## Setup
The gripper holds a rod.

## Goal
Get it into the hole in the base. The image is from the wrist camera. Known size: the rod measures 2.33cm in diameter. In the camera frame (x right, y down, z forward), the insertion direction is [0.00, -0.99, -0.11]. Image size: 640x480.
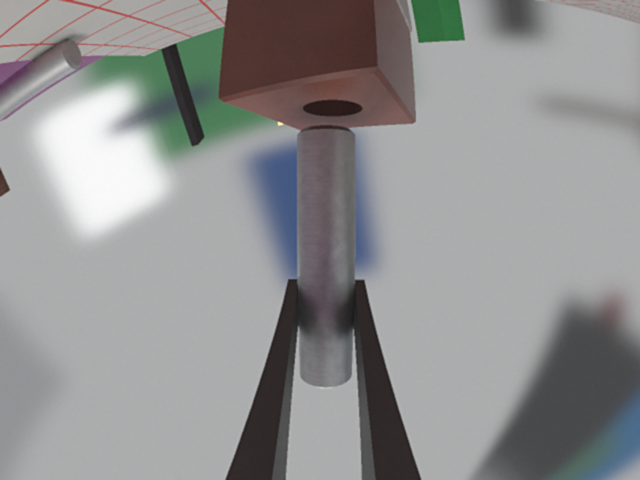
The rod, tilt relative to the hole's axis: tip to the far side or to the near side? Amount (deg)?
Near side, 0.6°

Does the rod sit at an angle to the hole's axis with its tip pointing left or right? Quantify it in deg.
Left, 0.2°

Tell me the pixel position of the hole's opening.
(332, 108)

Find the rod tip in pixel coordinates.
(326, 130)

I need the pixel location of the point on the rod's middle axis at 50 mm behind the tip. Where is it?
(326, 255)

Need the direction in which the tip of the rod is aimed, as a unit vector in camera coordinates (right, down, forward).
[0.00, -0.99, -0.12]

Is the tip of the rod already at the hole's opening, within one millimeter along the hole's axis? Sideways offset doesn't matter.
No

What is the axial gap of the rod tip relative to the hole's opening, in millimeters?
9.3 mm

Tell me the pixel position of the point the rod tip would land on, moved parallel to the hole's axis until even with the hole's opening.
(326, 108)
